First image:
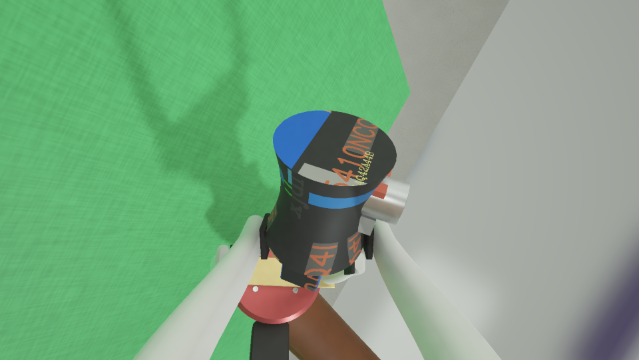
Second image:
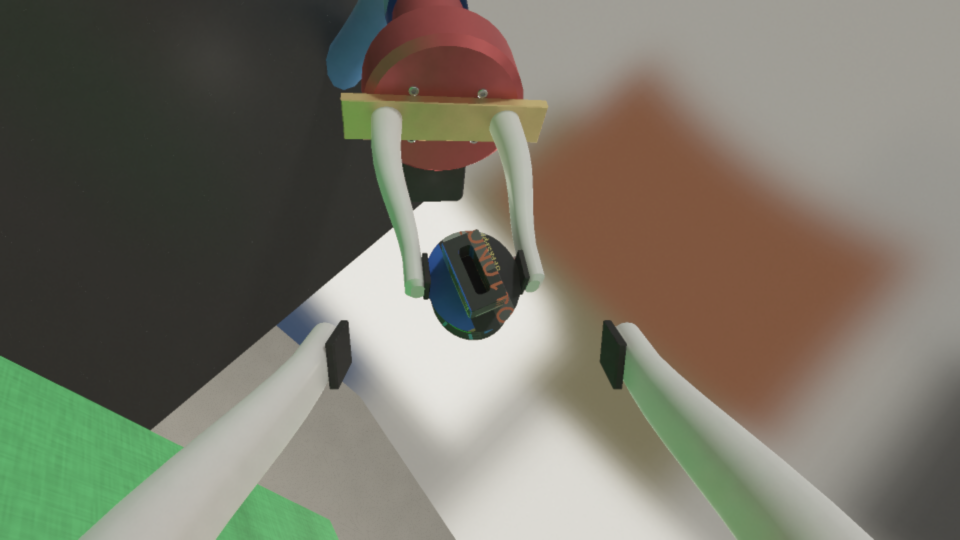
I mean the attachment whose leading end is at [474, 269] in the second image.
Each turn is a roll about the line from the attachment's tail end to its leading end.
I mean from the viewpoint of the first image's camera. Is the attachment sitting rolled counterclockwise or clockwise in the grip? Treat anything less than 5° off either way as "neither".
clockwise
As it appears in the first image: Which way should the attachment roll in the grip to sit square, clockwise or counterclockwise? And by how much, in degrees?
counterclockwise, 18°
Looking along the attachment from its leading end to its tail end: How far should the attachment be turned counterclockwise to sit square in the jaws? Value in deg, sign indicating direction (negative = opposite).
-18
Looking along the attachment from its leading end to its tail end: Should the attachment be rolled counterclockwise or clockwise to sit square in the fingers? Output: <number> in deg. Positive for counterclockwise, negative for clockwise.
-18
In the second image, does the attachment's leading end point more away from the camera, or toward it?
toward
